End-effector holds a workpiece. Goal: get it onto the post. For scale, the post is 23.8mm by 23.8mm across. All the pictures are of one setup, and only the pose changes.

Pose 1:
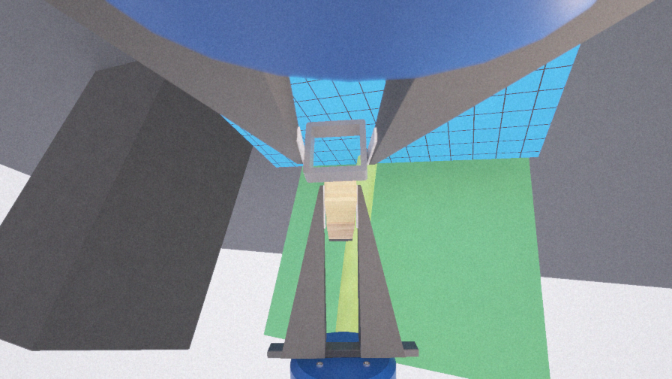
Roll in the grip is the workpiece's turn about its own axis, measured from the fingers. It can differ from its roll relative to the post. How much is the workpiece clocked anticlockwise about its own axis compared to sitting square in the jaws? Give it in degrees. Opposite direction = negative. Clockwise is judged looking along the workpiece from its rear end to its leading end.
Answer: -0.5
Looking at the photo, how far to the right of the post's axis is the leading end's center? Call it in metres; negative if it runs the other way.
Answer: -0.0019
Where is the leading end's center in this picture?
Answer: x=337, y=155
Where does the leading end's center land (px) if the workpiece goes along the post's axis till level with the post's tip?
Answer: x=337, y=190
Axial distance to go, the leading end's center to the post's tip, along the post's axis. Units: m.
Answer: 0.0536 m

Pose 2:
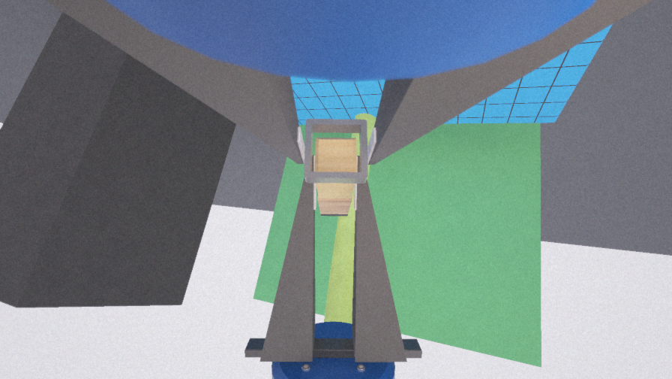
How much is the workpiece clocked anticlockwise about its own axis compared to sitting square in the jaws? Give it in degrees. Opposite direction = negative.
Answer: 0.0
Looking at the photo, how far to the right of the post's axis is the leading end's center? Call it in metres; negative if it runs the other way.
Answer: 0.0000
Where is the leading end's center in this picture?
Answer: x=335, y=154
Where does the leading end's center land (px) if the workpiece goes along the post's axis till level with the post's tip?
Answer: x=335, y=155
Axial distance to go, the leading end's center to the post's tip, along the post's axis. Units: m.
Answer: 0.0016 m

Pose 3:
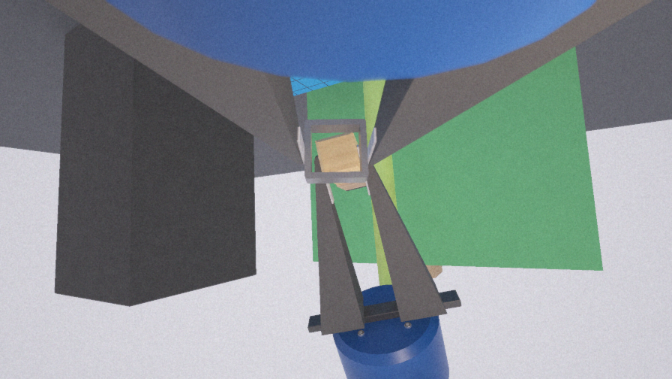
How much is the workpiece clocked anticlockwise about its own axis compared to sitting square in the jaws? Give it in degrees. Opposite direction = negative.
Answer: 1.8
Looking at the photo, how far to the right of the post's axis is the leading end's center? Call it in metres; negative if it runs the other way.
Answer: 0.0007
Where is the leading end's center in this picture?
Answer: x=335, y=154
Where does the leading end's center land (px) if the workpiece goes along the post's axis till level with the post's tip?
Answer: x=338, y=157
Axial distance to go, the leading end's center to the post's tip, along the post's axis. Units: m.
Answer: Can't tell exactly from nearly end-on: roughly 0.0000 to 0.0170 m. A side view would help.

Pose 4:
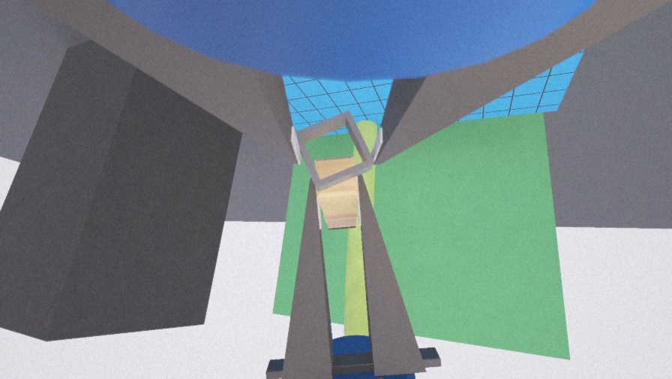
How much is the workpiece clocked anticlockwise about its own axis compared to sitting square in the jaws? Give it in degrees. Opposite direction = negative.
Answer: 24.0
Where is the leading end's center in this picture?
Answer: x=333, y=154
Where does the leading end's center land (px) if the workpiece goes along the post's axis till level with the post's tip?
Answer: x=334, y=160
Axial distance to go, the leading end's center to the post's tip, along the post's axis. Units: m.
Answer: 0.0084 m

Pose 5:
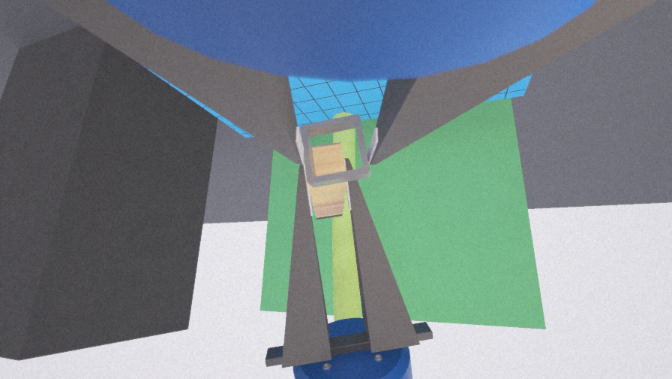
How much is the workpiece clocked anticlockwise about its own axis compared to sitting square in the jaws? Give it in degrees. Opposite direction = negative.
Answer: 9.1
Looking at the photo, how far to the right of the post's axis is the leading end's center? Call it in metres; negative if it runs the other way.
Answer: 0.0071
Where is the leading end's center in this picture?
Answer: x=336, y=154
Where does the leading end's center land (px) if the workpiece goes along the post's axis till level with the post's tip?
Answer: x=336, y=160
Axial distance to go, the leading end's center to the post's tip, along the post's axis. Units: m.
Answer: 0.0107 m

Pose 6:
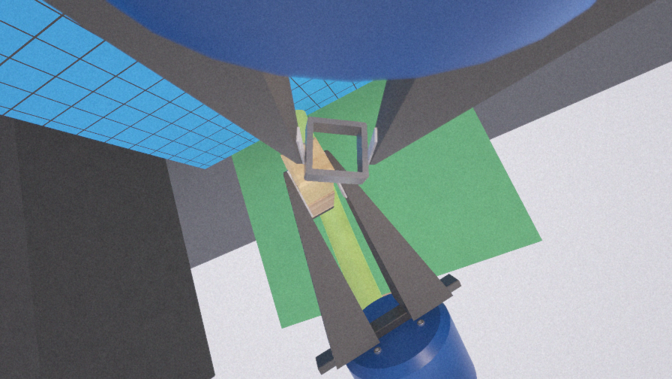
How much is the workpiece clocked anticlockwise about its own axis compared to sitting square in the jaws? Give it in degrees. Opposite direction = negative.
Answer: 0.5
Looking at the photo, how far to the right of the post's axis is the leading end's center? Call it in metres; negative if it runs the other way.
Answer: 0.0158
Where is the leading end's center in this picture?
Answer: x=334, y=155
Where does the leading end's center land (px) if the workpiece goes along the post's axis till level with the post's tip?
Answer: x=333, y=160
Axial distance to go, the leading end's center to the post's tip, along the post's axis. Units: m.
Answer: 0.0087 m

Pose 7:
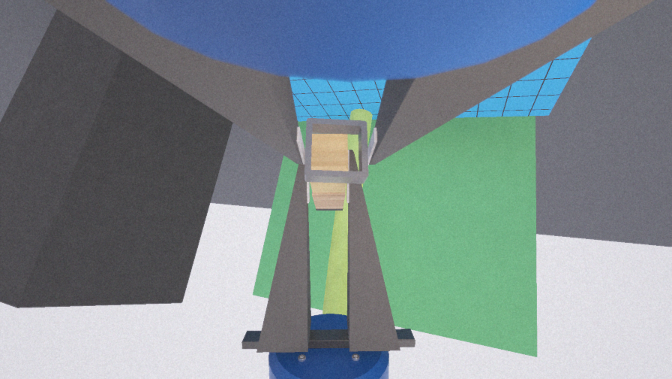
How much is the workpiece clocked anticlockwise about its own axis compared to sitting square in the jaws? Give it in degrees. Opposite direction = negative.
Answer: 0.1
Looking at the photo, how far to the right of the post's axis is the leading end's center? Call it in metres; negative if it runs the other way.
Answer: 0.0044
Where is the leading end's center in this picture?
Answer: x=335, y=155
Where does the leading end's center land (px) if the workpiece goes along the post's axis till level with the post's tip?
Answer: x=335, y=157
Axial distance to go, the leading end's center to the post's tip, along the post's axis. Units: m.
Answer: 0.0036 m
